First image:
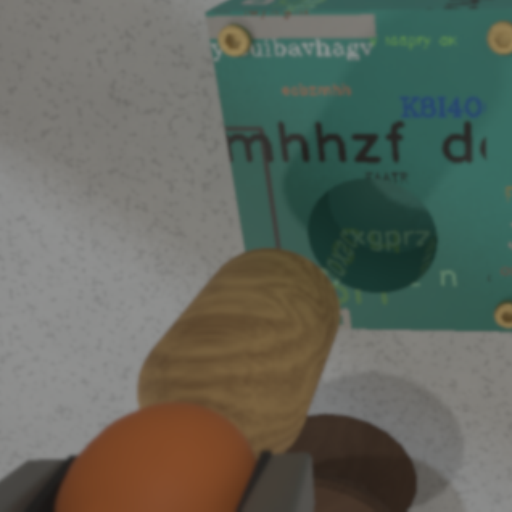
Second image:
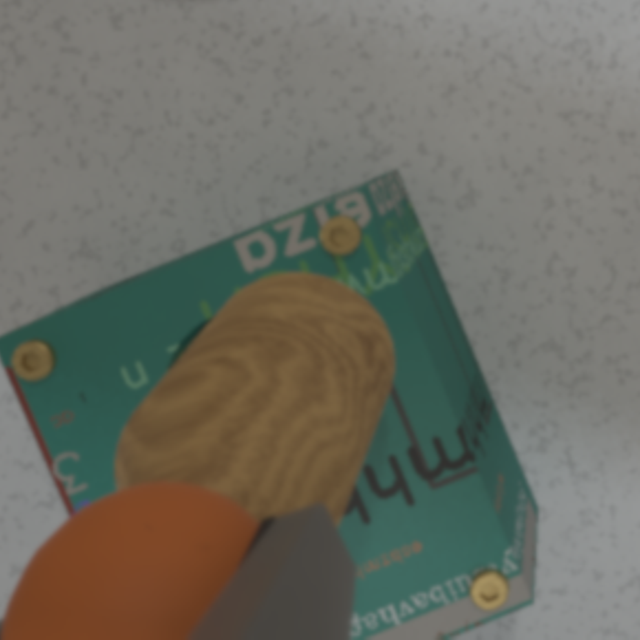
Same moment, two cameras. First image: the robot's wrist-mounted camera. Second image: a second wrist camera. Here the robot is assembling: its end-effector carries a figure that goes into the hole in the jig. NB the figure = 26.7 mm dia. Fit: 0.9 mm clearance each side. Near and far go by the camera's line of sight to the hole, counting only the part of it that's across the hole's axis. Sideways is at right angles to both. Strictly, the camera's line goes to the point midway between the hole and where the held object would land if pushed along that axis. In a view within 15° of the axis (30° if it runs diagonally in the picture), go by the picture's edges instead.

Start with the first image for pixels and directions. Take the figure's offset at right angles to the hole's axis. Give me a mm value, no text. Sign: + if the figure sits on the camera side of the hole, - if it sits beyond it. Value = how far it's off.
-12.4
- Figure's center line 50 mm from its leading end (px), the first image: (172, 485)
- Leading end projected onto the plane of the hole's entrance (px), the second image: (332, 325)
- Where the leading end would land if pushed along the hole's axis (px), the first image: (301, 258)
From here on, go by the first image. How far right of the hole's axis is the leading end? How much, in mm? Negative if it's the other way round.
-11.9
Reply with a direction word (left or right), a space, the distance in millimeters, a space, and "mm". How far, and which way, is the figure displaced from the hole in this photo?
left 11.9 mm
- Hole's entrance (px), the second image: (252, 394)
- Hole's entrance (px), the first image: (372, 237)
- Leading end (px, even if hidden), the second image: (302, 358)
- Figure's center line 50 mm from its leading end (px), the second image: (163, 595)
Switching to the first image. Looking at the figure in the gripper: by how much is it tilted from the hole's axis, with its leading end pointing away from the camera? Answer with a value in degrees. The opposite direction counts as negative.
+10.3
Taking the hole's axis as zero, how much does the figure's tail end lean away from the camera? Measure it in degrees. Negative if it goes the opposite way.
-10.3
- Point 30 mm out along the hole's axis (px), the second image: (183, 465)
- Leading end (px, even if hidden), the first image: (273, 310)
